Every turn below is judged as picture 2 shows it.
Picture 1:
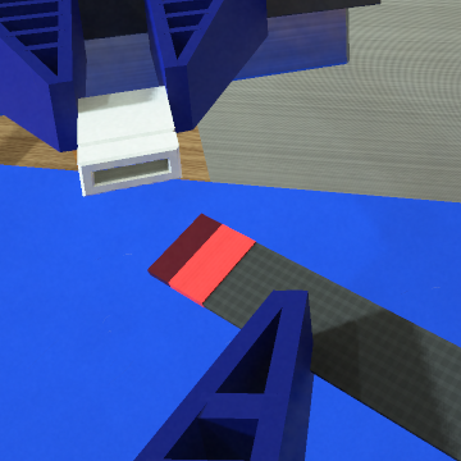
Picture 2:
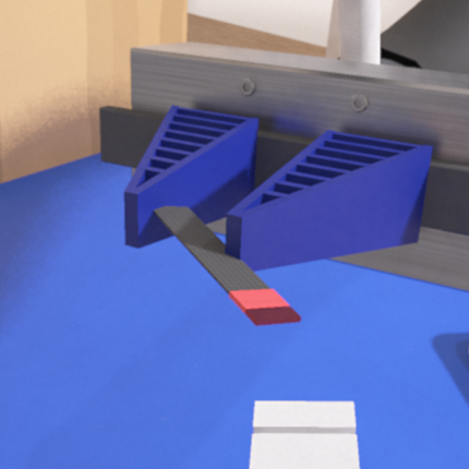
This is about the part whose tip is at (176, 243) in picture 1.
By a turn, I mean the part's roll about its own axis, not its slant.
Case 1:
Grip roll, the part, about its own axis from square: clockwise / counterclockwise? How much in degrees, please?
19.2° clockwise
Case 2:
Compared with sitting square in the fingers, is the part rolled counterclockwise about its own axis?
No
